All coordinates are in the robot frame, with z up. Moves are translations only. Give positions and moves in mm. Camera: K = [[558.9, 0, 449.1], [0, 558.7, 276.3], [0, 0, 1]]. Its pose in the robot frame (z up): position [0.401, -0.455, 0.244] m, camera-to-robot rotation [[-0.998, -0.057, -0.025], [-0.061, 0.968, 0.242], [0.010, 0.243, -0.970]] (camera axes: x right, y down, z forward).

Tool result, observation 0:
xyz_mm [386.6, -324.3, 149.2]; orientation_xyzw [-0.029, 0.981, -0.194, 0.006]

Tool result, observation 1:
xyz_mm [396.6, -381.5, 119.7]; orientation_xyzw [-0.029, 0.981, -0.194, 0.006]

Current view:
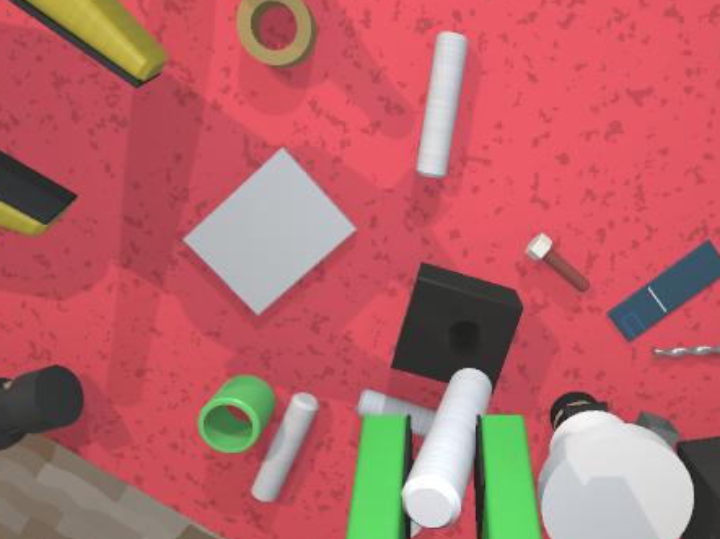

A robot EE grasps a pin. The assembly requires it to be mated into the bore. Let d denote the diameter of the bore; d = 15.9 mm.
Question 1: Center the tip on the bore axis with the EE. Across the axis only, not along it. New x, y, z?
[395.6, -373.3, 119.7]
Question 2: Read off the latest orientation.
[-0.029, 0.981, -0.194, 0.006]
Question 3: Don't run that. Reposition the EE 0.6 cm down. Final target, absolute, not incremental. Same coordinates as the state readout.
[396.6, -381.5, 113.7]
